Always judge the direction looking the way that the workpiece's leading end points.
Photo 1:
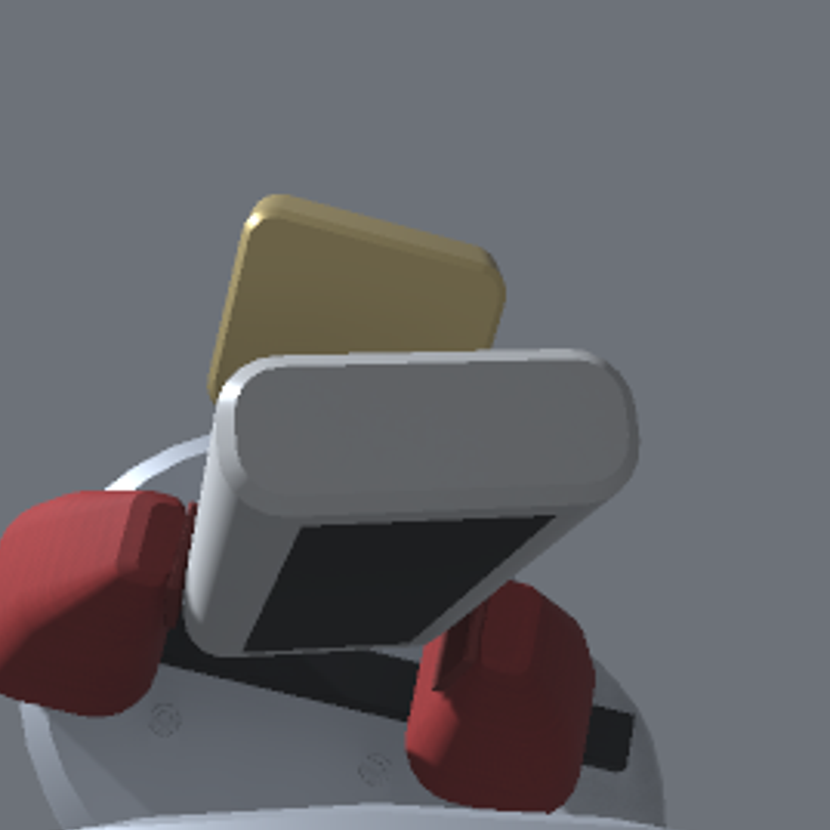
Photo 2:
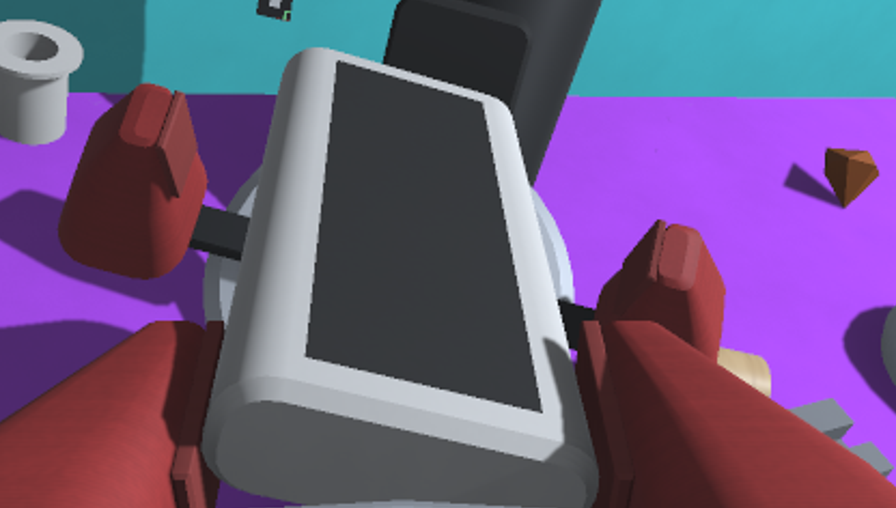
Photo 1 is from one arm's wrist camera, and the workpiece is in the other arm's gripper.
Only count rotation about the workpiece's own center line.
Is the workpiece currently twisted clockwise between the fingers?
yes
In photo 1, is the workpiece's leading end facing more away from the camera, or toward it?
toward
